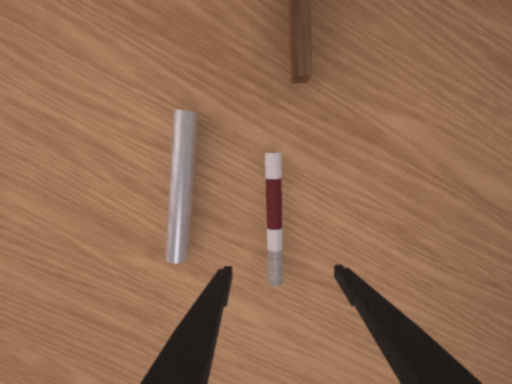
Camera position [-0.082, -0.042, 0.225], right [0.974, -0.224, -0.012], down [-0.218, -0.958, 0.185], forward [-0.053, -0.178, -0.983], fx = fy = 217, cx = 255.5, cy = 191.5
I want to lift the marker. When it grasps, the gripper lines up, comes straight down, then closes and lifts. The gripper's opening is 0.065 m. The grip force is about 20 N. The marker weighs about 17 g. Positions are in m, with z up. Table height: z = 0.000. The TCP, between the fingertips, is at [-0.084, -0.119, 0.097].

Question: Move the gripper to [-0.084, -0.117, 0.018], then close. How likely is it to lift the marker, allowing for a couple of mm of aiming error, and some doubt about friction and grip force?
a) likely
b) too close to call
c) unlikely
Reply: c
